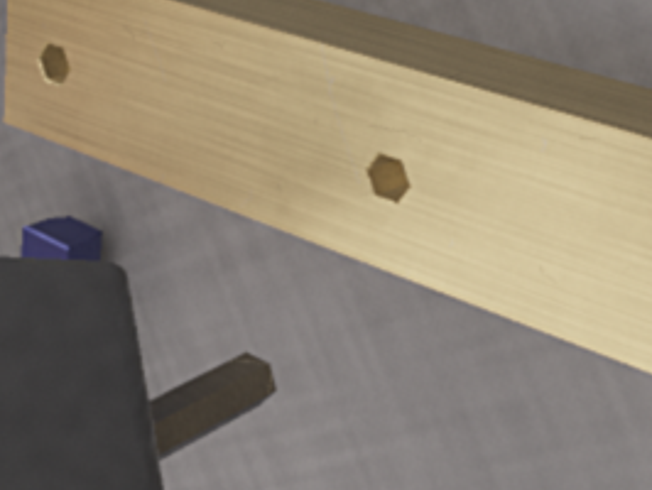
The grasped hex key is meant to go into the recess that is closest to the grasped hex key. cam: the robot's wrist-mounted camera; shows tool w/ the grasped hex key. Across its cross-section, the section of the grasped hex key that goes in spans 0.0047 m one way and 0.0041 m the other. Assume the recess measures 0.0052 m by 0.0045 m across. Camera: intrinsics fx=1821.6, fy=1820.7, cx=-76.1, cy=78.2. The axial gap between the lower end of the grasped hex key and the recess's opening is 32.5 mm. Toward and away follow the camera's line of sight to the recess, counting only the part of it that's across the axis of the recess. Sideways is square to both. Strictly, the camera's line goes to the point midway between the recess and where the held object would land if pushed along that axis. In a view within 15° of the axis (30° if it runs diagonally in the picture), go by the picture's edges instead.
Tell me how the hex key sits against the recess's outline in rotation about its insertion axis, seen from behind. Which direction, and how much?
Clockwise, 6 degrees
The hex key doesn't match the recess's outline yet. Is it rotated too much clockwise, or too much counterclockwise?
It's rotated too much clockwise.
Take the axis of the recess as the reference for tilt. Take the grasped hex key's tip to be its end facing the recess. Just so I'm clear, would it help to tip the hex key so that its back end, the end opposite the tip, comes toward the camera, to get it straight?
No
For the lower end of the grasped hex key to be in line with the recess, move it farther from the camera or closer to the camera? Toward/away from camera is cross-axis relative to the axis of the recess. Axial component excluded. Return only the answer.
Farther
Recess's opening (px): [387, 178]
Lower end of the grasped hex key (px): [254, 377]
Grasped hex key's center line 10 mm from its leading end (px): [190, 411]
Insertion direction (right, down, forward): [0.76, -0.20, 0.62]
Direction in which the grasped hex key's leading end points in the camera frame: [0.64, -0.15, 0.75]
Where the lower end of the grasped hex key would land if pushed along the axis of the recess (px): [474, 276]
